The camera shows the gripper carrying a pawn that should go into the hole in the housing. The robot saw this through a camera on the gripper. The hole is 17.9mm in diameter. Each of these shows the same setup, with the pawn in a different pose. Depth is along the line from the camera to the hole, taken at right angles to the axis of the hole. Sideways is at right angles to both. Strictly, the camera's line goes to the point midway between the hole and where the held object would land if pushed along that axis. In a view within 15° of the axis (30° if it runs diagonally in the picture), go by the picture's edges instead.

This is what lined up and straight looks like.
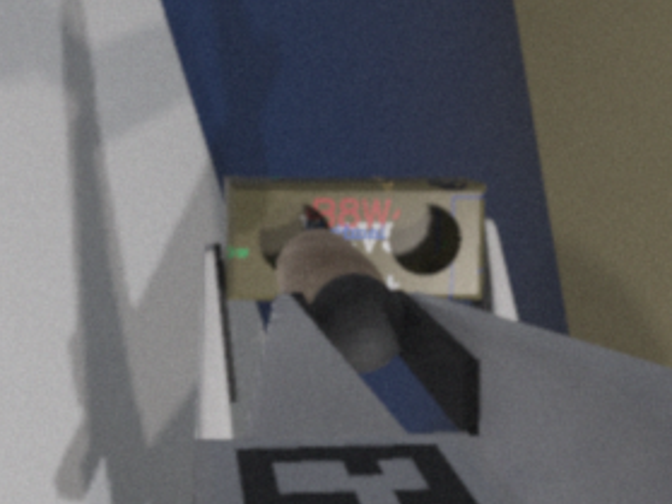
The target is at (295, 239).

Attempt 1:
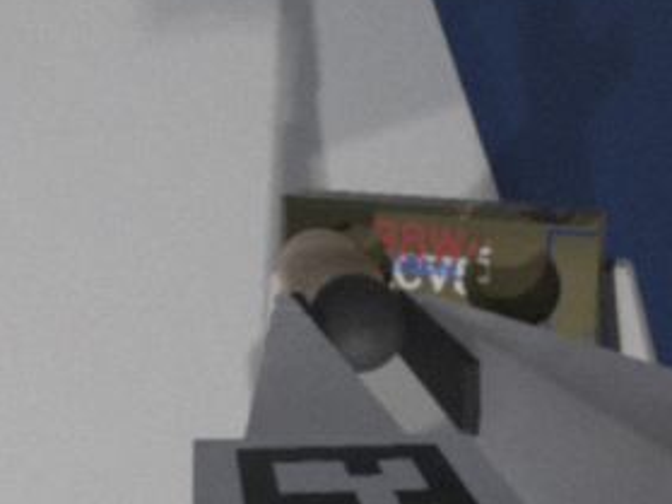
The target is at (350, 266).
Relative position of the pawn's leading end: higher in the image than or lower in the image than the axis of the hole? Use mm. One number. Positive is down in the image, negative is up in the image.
-2.0
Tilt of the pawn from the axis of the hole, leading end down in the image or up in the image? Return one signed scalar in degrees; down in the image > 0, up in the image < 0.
-15
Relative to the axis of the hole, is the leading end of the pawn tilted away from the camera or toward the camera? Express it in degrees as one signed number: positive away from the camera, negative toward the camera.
+26
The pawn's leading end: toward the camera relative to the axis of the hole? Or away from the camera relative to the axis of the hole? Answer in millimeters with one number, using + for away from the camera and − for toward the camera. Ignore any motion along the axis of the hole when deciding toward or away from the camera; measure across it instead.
+4.2
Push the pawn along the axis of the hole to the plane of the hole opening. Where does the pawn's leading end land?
(328, 266)
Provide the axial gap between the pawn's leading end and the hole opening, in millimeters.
5.6 mm

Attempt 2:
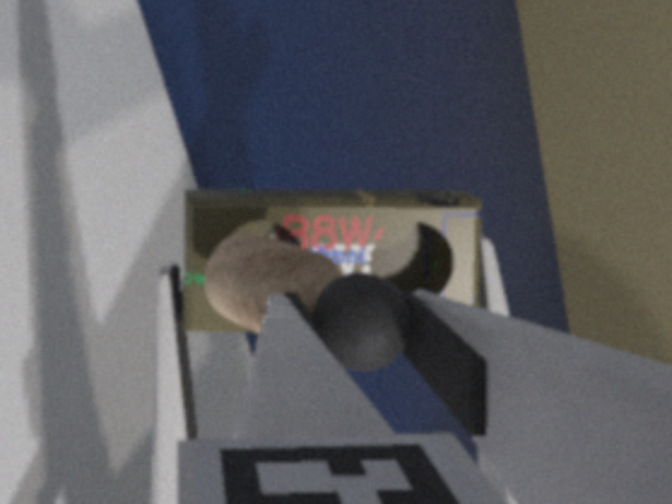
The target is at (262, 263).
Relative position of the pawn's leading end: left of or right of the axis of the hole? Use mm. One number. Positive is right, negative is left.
-4.8
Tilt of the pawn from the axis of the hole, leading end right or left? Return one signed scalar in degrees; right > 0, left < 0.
-25
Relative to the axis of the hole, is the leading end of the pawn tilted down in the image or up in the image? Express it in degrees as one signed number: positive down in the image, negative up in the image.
+1
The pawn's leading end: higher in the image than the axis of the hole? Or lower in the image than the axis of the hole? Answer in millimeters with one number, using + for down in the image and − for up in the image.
+0.2
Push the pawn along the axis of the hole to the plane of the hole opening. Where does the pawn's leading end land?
(239, 264)
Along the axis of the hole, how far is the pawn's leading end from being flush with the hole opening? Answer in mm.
Unclear when looking along the axis: roughly 0 to 21 mm. A side view would settle it.

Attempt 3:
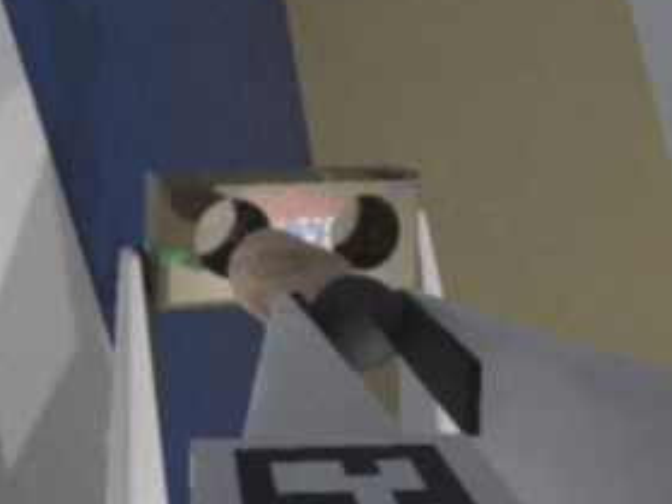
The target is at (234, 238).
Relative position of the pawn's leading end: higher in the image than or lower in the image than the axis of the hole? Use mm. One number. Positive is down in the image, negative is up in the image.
+2.1
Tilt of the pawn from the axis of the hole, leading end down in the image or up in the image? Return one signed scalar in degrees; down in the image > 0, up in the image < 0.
0
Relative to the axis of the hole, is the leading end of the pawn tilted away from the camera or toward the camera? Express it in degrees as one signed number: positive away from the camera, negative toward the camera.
0
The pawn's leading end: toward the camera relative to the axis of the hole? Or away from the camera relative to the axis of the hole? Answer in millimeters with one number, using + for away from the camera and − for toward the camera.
+2.0
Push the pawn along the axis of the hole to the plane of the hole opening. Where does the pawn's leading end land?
(237, 251)
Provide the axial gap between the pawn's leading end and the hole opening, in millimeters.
19.5 mm

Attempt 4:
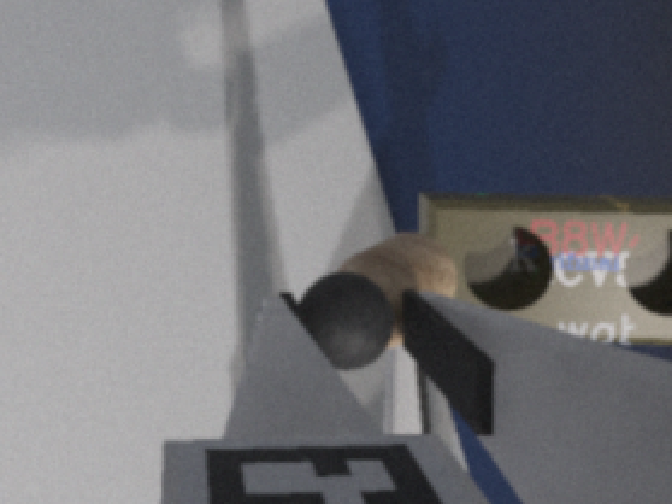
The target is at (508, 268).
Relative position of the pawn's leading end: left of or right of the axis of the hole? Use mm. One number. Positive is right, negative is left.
-19.9
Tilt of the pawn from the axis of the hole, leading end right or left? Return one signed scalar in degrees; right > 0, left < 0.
+22
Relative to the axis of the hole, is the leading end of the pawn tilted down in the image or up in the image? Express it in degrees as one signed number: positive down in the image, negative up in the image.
0
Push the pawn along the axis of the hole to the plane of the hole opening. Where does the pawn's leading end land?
(409, 266)
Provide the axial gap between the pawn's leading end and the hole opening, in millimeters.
8.4 mm

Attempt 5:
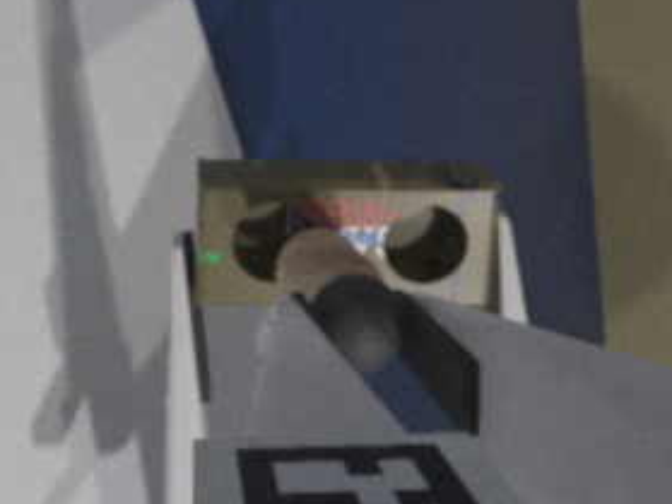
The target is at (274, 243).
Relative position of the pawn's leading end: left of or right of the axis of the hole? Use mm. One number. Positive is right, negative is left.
+7.5
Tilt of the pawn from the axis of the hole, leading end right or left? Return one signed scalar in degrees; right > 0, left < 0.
-5
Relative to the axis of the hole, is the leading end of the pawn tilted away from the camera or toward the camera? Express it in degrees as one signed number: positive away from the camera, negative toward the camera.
+11
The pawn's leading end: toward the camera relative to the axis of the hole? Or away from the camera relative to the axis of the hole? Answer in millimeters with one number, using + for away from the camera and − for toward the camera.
+4.6
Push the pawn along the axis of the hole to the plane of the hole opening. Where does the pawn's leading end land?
(314, 255)
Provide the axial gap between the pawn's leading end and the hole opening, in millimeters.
8.3 mm

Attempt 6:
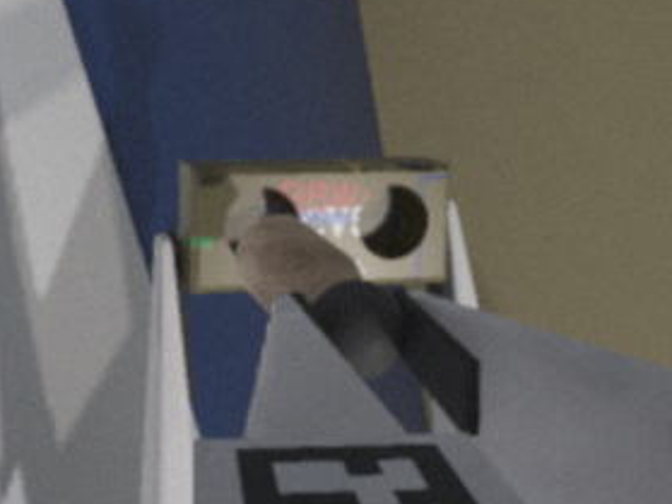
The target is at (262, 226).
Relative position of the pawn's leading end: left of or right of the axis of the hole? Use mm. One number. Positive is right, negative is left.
-4.1
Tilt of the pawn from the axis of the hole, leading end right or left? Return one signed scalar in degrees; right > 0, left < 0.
-2
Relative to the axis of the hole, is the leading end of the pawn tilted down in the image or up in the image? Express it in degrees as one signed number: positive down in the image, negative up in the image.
-5
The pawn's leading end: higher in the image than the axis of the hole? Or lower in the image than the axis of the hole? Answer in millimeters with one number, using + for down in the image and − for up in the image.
+1.2
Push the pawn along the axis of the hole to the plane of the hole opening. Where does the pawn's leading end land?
(245, 232)
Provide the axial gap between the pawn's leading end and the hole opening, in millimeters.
24.7 mm

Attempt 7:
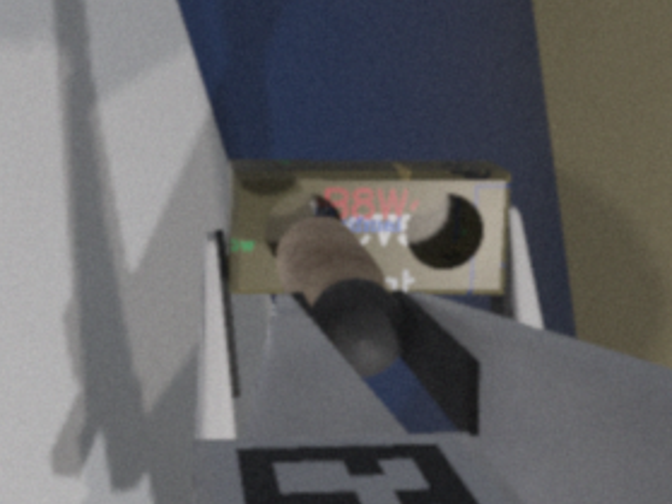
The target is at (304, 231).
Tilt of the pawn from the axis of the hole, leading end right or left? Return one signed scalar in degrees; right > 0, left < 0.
0
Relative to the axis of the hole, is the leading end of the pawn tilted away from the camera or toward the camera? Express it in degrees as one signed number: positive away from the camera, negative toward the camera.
0
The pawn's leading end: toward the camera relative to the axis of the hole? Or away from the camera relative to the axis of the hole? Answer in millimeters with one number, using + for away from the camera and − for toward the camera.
-0.1
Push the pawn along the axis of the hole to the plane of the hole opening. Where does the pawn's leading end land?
(304, 231)
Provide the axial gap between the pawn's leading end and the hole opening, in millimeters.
21.0 mm
